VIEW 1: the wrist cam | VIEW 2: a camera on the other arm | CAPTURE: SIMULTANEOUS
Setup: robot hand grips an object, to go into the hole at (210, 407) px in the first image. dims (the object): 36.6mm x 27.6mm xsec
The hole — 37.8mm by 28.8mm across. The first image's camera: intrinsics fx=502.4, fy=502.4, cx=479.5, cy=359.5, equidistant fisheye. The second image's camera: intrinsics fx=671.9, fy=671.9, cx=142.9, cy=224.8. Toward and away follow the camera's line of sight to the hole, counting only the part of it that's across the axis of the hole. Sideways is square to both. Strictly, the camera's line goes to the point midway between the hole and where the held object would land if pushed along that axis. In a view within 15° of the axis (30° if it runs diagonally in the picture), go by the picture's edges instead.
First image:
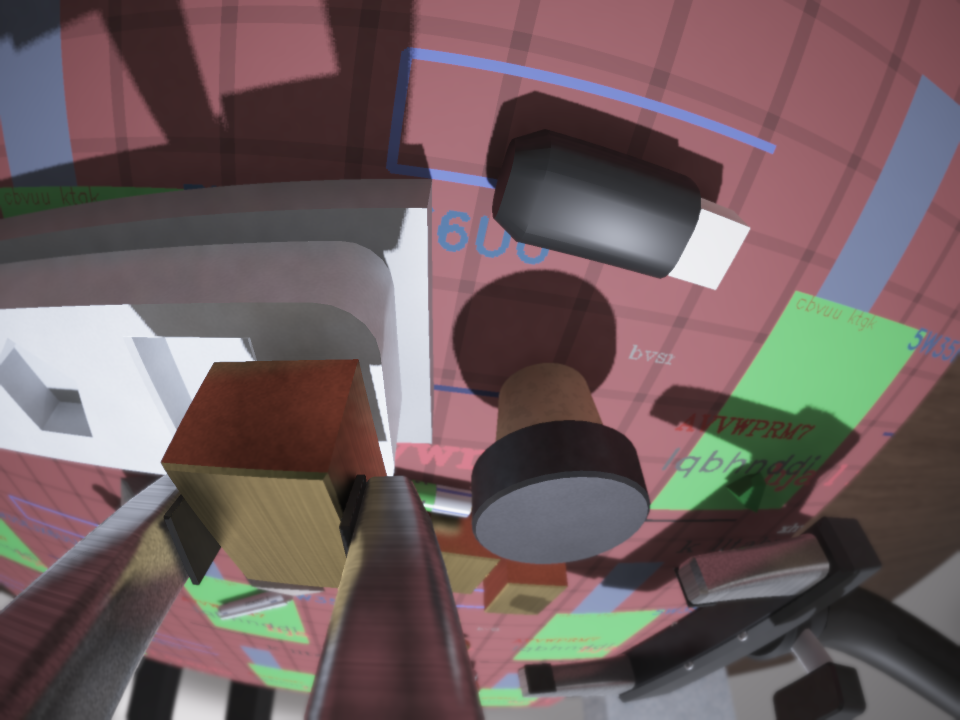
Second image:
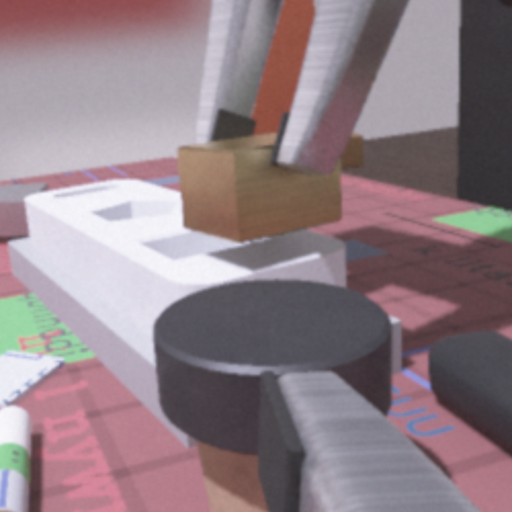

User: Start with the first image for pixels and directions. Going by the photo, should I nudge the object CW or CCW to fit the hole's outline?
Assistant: Nudge it 4.2° CW.
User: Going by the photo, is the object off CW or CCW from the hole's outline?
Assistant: It's off 4.2° CCW.
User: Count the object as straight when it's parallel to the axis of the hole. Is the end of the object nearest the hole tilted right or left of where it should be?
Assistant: right
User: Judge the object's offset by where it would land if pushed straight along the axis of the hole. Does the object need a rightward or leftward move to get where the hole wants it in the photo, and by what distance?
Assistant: Leftward, 21 mm
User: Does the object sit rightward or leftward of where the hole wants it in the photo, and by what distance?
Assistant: Rightward, 21 mm
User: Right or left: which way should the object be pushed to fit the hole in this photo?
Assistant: It should be pushed to the left.
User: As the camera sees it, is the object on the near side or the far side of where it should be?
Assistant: the near side
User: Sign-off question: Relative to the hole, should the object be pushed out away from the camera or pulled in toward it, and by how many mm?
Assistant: Out away from the camera, 16 mm
